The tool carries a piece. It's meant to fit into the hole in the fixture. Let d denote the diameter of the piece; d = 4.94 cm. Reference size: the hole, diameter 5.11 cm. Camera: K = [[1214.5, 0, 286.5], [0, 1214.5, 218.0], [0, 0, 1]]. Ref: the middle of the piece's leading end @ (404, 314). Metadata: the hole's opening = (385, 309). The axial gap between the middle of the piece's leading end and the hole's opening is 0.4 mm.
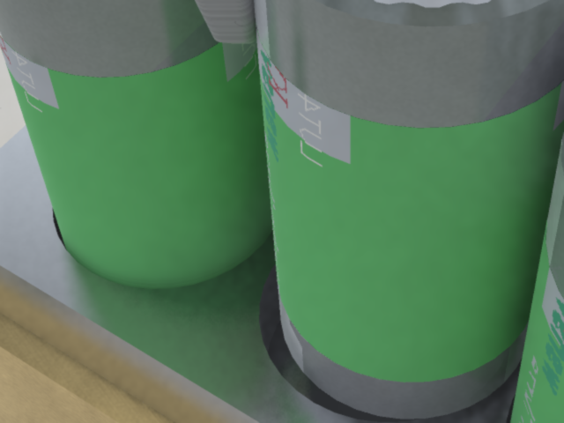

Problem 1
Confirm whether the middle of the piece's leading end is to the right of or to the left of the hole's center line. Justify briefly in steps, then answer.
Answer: Bottom at (404, 314), hole at (385, 309)
Gap along the axis ≈ 0.4 mm
Pushed straight in, it lands at (404, 316)
Its miss has a component of 19.0 px right
Scale that way ≈ 5.01 px/mm
Offset = 19.0 / 5.01 = 3.8 mm
Final answer: right
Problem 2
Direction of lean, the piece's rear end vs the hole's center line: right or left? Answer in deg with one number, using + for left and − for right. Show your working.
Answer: Bottom at (404, 314)
50 mm back along its center line: (414, 146)
If it were straight, that would be at (411, 147)
The difference has a component of 3.2 px right
At about 6.0 px/mm, that's 3.2 / 6.0 = 0.5 mm
Its rear end leans asin(0.5 / 50) = 1° that way, so its bottom points left
Final answer: -1
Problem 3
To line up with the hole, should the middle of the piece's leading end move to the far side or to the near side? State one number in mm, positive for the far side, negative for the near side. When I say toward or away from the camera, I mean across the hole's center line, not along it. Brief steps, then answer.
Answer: Bottom at (404, 314), hole at (385, 309)
Gap along the axis ≈ 0.4 mm
Pushed straight in, it lands at (404, 316)
Its miss has a component of 5.8 px to the near side
Scale that way ≈ 4.14 px/mm
Offset = 5.8 / 4.14 = 1.4 mm
Final answer: 1.4
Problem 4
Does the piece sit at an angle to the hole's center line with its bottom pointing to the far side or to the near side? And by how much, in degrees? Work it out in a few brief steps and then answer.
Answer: Bottom at (404, 314)
50 mm back along its center line: (414, 146)
If it were straight, that would be at (411, 147)
The difference has a component of 1.0 px to the far side
At about 4.45 px/mm, that's 1.0 / 4.45 = 0.2 mm
Its rear end leans asin(0.2 / 50) = 0° that way
Final answer: 0 deg
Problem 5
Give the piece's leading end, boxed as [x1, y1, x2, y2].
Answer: [291, 226, 519, 414]
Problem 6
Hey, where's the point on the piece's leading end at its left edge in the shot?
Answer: (291, 310)
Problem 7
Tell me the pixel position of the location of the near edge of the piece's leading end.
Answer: (402, 414)
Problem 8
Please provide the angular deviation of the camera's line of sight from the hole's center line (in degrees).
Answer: 34 deg
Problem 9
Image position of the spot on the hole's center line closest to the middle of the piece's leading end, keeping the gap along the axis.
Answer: (385, 308)
